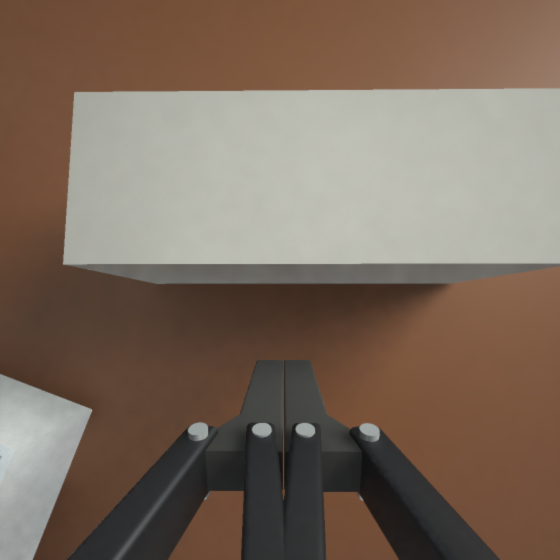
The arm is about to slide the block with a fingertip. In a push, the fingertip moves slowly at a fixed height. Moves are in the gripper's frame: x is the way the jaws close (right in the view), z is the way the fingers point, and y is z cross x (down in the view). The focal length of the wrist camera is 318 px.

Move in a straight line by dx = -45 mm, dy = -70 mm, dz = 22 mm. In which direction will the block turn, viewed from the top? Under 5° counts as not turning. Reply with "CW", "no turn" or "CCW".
CW
